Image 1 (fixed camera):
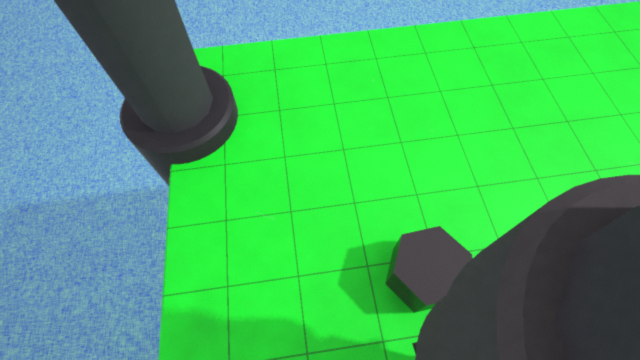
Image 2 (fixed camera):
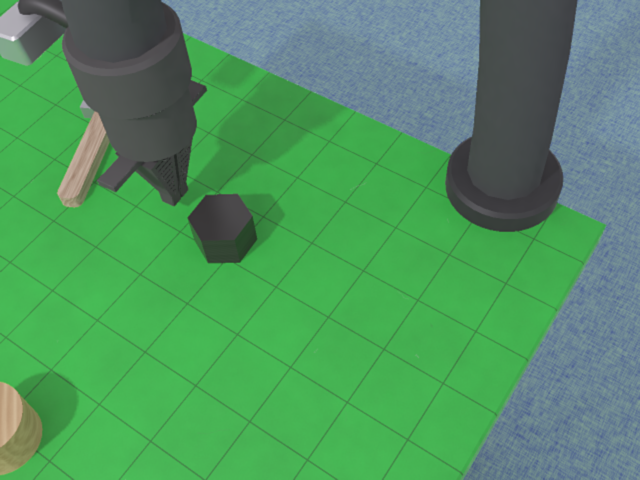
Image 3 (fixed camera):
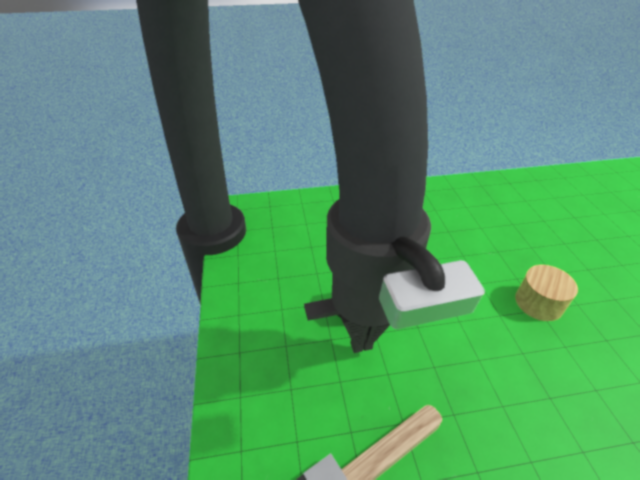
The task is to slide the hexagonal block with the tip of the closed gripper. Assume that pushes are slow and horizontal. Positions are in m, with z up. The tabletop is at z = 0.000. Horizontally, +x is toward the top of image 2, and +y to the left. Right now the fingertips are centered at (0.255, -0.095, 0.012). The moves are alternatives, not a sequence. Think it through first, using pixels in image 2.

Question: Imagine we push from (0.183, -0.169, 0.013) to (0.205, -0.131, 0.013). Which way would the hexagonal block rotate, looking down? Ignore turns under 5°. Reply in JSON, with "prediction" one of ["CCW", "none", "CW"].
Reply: Center of mass: (222, 228)
Path: (264, 267) to (215, 244)
Looking along the push, its line passes 0.014 m left of the center of mass.
Pushing on the left turns it clockwise.
Answer: {"prediction": "CW"}

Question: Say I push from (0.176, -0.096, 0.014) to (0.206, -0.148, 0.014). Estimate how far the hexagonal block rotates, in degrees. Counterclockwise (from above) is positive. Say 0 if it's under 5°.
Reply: Center of mass: (222, 228)
Path: (164, 277) to (237, 241)
Looking along the push, its line passes 0.016 m right of the center of mass.
Pushing on the right turns it counterclockwise.
Answer: 50
